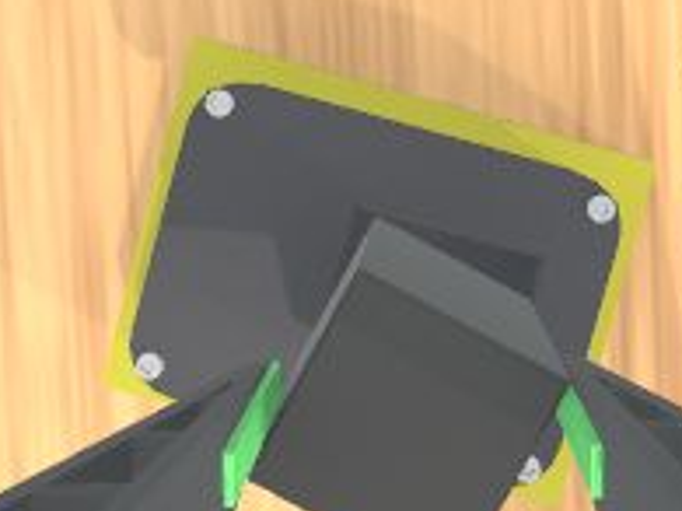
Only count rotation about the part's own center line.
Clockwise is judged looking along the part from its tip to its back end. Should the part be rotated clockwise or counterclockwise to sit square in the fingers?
Clockwise
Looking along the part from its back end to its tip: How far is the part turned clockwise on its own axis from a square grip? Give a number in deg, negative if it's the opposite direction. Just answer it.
29.9
